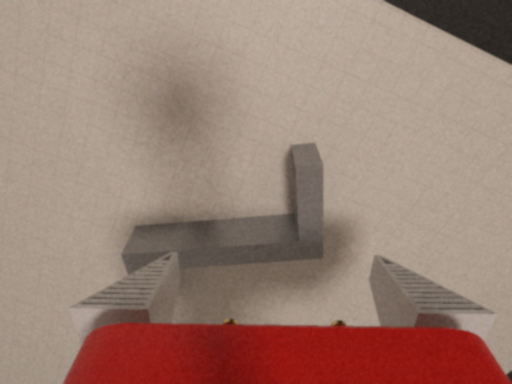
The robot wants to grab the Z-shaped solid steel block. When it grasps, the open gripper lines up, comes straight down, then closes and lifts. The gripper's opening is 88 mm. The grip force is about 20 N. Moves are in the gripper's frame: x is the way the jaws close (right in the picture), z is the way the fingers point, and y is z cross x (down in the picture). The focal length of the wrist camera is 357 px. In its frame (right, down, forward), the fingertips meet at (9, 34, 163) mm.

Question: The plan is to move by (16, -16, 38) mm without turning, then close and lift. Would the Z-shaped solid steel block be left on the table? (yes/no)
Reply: yes

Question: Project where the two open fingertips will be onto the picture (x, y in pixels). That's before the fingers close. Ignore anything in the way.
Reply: (220, 194) and (386, 196)
